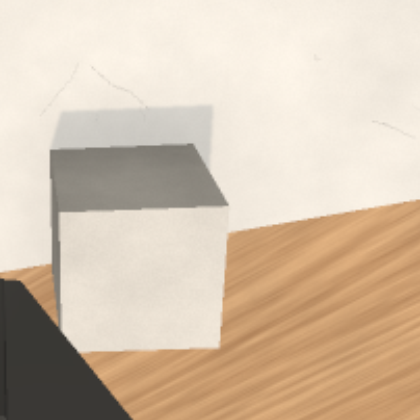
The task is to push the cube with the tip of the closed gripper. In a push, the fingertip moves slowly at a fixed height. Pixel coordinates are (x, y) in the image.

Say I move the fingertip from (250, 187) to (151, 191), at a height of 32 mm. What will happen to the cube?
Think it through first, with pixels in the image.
In the image, it goes mostly left.
The center of mass is at (130, 243).
The push's line passes above the center of mass.
Pushing left, above the center of mass, turns it counterclockwise.
Answer: It slides, and turns counterclockwise by about 35° (seen from above).
